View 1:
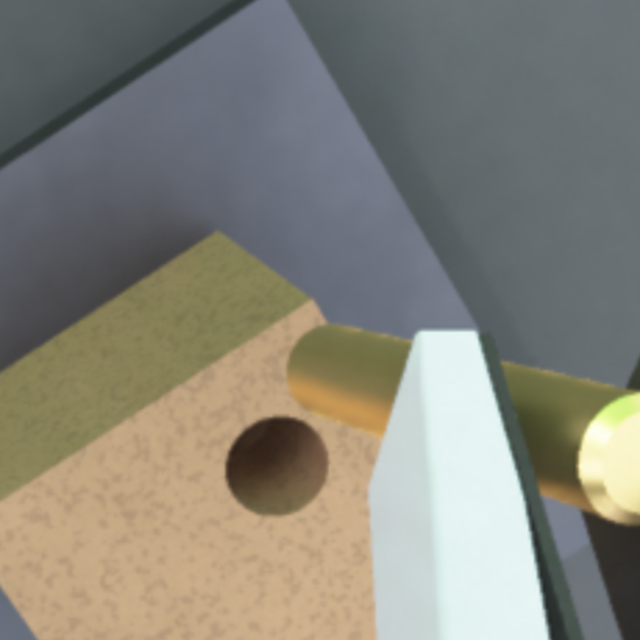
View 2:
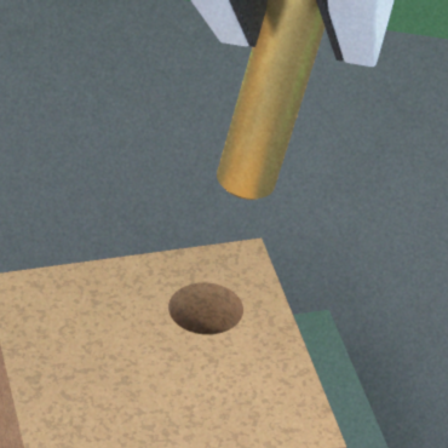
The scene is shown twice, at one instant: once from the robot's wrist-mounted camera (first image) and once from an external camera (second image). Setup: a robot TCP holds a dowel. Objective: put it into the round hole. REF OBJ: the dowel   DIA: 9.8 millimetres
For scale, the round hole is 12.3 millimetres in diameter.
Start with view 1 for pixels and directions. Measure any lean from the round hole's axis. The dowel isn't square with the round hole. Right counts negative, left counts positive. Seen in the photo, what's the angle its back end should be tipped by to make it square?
8°

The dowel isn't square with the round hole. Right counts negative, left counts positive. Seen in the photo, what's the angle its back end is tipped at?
-8°

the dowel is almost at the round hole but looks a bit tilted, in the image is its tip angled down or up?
its tip is angled down.

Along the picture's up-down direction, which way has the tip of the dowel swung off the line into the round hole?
Downward

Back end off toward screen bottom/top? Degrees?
Toward screen top, 7°

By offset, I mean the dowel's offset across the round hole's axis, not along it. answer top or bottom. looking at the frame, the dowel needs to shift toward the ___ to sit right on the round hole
bottom
